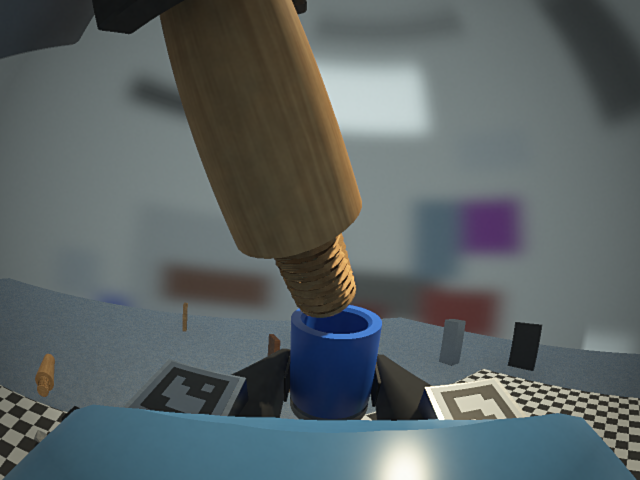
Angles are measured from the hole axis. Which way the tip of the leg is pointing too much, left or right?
It points too much to the right.
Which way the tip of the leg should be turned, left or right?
It should be turned to the left.
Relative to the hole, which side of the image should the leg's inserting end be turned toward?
Left
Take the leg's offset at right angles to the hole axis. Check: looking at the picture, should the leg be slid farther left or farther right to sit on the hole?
Farther right
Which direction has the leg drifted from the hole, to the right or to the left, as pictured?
It has drifted to the left.
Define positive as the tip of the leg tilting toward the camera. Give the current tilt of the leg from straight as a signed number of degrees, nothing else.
-31
